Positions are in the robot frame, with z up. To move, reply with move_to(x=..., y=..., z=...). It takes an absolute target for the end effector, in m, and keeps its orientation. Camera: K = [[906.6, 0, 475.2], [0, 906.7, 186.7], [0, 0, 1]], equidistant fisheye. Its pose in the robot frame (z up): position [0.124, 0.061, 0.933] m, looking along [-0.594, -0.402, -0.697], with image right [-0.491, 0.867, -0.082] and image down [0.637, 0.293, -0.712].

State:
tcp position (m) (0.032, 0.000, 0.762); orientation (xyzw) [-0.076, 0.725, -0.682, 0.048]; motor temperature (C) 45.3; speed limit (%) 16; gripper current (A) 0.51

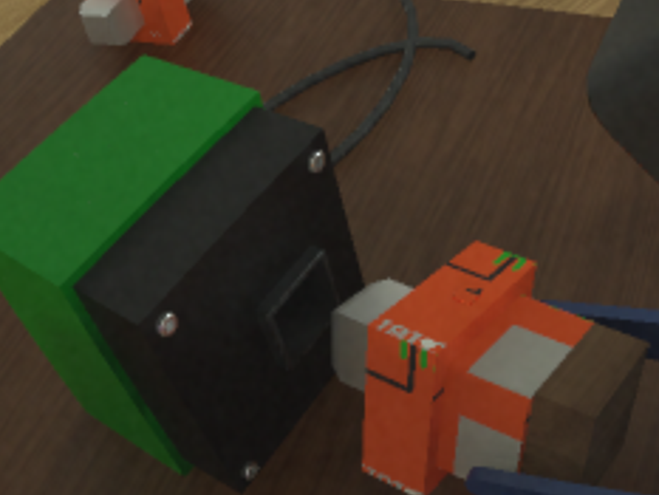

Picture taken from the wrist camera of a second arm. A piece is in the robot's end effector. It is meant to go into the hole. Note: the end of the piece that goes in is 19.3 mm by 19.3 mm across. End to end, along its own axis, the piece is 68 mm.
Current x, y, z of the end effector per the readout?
(0.032, 0.000, 0.762)
